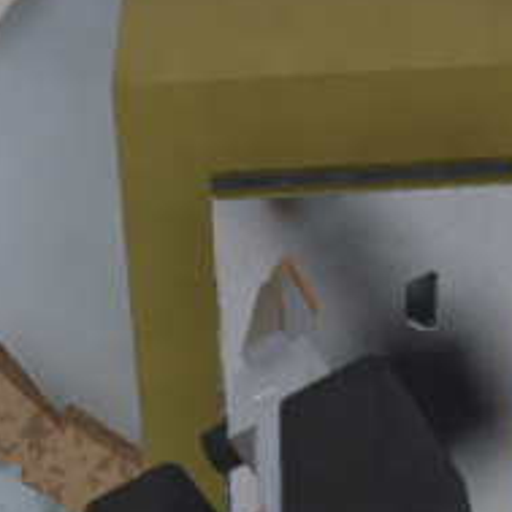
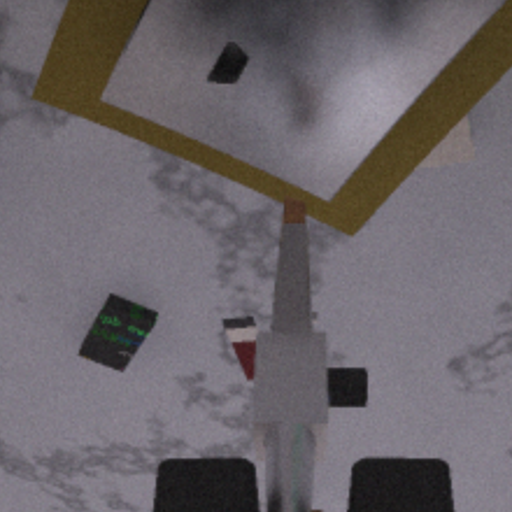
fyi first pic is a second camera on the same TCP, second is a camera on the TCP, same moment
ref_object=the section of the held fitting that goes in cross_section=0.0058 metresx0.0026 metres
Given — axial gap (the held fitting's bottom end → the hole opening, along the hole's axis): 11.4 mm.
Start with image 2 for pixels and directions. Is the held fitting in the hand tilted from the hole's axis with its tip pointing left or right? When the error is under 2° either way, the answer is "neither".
left
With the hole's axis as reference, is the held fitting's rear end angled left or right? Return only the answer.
right
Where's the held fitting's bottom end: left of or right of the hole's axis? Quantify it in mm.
11.2 mm right
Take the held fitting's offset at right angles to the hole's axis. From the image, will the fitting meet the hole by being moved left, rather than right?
Yes
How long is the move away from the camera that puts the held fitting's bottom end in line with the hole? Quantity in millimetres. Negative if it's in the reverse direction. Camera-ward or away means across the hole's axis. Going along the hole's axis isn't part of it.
-11.8
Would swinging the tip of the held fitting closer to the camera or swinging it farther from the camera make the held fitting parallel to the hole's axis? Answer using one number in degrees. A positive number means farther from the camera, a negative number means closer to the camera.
1
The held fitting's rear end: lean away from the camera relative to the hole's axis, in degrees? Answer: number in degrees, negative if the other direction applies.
1
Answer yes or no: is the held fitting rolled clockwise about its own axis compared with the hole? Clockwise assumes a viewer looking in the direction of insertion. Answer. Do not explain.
no
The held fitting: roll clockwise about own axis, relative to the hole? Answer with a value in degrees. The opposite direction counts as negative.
-30
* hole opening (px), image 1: (421, 302)
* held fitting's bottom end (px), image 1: (290, 283)
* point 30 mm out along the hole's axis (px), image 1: (473, 440)
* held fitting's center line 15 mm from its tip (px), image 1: (290, 353)
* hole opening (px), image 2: (229, 66)
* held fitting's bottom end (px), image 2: (295, 213)
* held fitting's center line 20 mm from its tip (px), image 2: (292, 342)
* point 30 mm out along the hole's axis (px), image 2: (182, 226)
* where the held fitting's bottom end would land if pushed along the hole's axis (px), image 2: (302, 158)
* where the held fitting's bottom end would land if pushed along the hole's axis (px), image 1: (282, 240)
